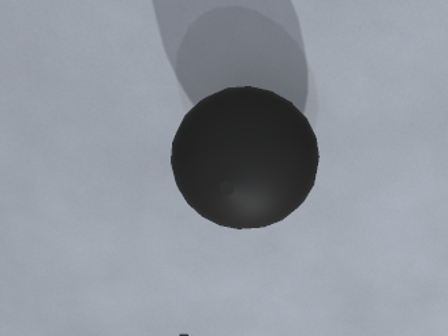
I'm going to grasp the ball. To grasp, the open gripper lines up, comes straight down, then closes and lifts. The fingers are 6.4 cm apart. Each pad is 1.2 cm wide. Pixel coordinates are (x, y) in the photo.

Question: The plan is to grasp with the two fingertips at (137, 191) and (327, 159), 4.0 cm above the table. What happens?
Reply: It slips out of the fingers as they lift.
